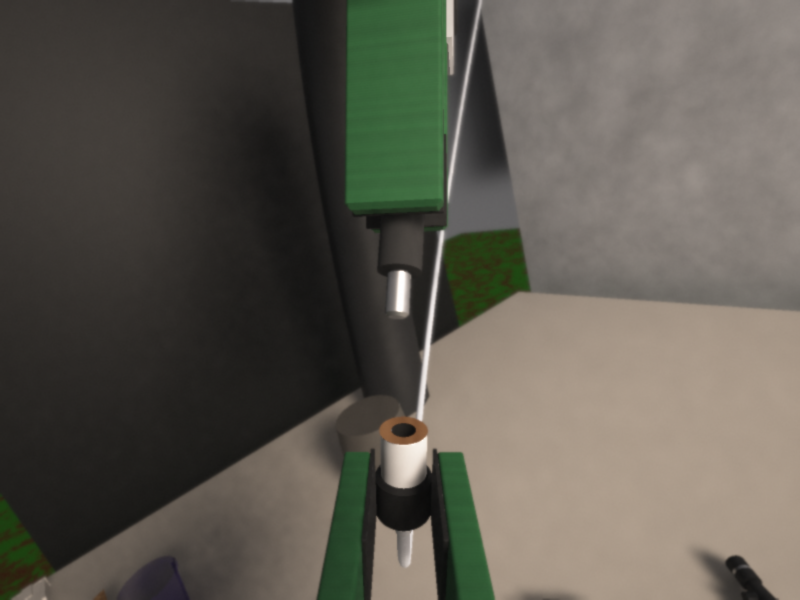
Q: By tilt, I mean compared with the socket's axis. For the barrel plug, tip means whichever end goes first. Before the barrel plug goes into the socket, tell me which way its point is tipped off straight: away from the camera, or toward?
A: Toward
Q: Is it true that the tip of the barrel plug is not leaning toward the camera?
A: No
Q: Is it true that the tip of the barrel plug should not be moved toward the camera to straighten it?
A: Yes
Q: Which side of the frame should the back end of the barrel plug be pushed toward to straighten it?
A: Left
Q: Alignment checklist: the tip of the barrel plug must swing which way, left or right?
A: right
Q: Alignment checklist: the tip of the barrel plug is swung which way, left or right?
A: left
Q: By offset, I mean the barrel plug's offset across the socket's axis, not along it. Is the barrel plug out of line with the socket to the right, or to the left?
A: left
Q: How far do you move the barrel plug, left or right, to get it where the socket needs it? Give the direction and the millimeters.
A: 1.7 mm right
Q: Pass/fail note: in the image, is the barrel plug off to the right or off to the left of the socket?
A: Off to the left
